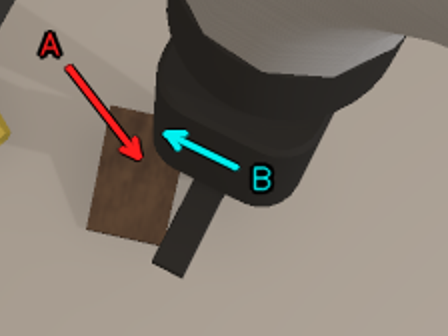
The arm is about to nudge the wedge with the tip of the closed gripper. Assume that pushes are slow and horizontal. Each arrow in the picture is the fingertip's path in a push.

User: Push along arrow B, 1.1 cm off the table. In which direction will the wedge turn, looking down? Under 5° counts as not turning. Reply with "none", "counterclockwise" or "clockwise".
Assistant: counterclockwise
